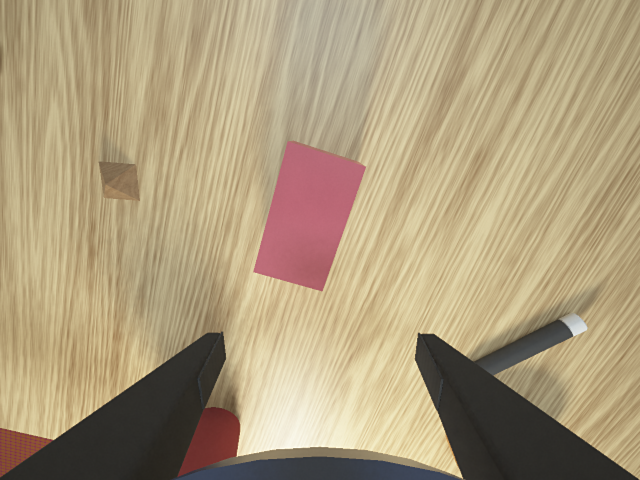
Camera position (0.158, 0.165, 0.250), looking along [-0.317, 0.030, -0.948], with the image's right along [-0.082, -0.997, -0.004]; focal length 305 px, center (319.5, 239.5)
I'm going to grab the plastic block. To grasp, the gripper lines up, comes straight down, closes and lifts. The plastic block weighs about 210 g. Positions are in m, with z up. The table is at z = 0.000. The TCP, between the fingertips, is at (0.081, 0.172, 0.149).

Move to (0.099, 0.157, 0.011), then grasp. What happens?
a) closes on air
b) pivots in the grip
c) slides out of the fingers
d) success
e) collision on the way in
e

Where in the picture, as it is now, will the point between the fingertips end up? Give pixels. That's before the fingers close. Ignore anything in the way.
(336, 214)

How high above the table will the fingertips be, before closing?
0.011 m
